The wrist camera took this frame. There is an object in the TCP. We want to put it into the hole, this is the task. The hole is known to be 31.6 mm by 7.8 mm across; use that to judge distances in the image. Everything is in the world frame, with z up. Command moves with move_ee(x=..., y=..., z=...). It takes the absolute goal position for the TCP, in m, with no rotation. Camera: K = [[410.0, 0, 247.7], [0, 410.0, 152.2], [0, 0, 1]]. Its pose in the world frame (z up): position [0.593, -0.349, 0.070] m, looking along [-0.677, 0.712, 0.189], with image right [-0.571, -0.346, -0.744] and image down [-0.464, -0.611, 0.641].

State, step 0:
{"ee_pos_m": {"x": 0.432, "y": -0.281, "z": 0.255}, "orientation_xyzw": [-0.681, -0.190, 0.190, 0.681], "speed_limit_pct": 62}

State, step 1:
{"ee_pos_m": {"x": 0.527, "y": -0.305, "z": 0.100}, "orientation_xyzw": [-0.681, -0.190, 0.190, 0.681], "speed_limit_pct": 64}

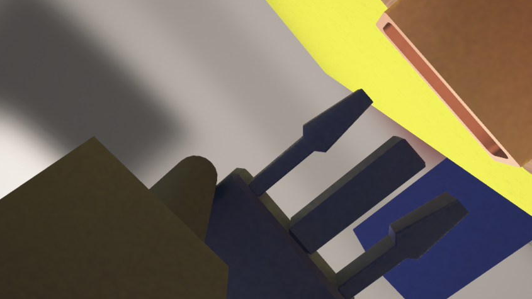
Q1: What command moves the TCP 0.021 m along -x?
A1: move_ee(x=0.506, y=-0.305, z=0.100)
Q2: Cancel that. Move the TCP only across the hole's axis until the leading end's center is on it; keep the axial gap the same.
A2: move_ee(x=0.526, y=-0.299, z=0.100)
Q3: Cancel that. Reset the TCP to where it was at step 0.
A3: move_ee(x=0.432, y=-0.281, z=0.255)
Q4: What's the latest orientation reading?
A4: [-0.681, -0.190, 0.190, 0.681]
